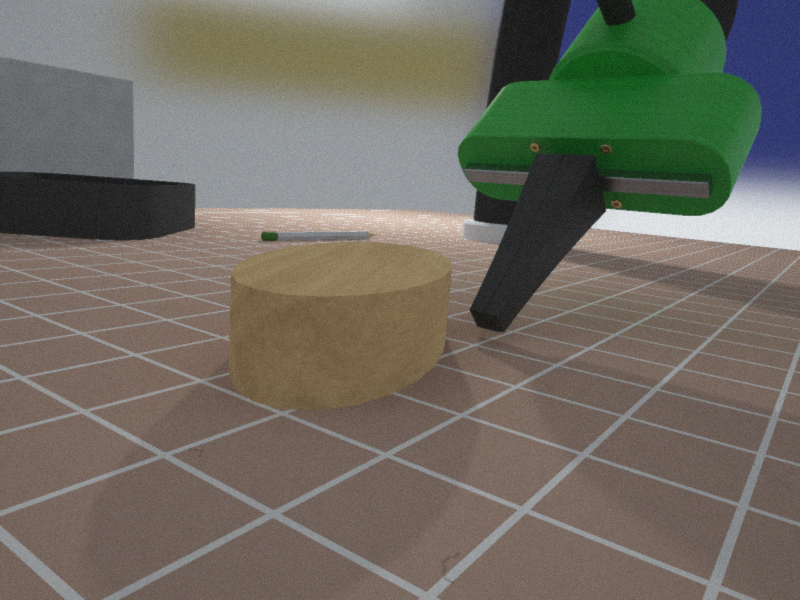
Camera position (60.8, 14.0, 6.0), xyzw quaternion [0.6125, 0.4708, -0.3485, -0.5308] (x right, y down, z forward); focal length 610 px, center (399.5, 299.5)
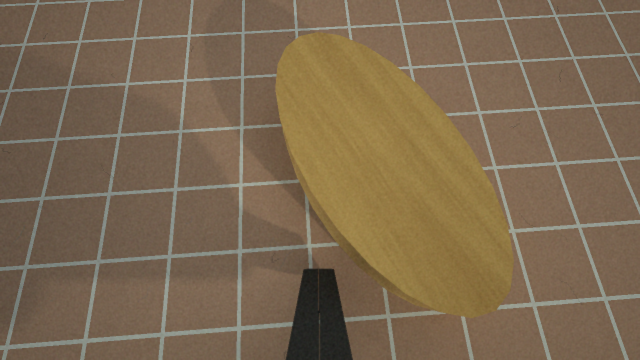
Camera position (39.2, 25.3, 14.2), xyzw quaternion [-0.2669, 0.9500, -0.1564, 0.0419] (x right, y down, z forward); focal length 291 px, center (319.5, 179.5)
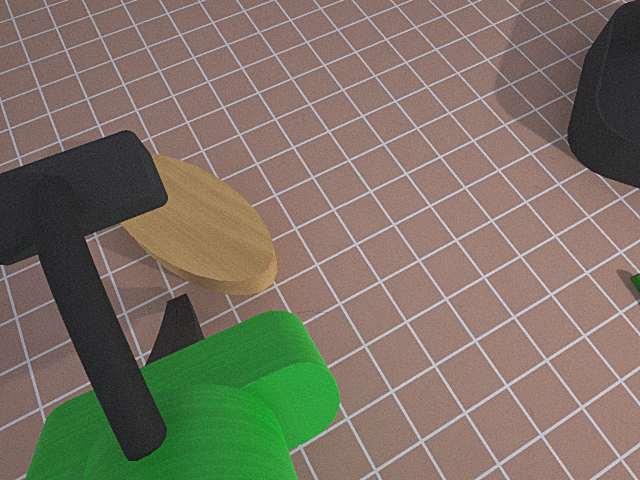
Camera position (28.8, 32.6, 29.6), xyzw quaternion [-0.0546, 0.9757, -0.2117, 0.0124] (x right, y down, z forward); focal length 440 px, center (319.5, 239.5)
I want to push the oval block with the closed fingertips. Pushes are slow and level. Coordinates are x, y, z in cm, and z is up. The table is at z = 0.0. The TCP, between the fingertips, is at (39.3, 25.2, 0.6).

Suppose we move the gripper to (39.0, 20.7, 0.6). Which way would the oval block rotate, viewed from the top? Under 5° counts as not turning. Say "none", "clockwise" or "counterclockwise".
counterclockwise
